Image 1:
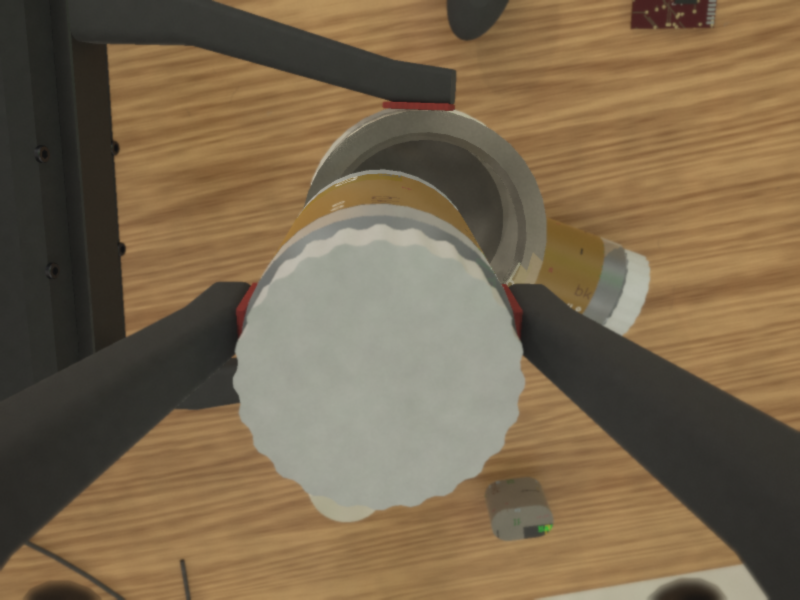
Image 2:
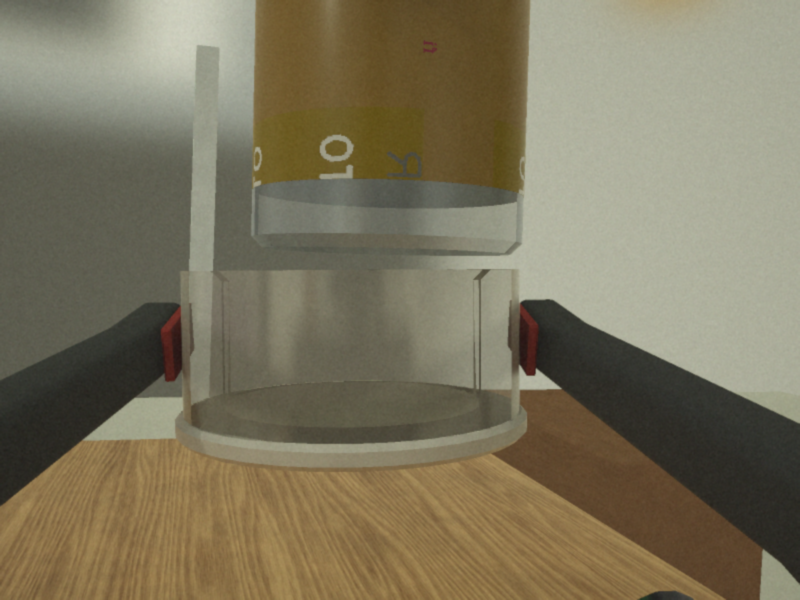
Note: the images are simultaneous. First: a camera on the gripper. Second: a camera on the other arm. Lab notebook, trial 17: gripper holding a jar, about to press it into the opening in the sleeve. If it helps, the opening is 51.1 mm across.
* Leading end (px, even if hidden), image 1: x=380, y=262
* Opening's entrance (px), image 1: x=424, y=237
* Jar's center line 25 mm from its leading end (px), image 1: x=380, y=288
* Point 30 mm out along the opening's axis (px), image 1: x=431, y=260
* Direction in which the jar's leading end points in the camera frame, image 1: [-0.02, -0.29, 0.96]
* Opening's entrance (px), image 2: x=352, y=270
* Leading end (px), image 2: x=387, y=251
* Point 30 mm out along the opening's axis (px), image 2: x=351, y=119
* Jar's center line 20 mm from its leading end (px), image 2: x=389, y=143
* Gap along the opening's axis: 3.3 mm
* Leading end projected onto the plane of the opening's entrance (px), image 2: x=387, y=269
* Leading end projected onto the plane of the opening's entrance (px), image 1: x=380, y=259
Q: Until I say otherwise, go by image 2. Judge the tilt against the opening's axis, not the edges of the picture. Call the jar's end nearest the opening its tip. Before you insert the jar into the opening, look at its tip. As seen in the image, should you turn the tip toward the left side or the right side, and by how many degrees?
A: The right side, 2 degrees
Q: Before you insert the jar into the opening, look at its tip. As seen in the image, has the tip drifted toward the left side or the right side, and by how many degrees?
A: The left side, 2 degrees
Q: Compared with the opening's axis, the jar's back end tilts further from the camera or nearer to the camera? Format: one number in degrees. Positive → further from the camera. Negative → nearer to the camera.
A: 0
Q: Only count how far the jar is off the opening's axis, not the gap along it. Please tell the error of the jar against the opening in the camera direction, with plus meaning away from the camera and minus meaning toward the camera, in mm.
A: -11.4 mm
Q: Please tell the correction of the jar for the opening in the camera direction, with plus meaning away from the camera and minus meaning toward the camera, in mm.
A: +11.4 mm
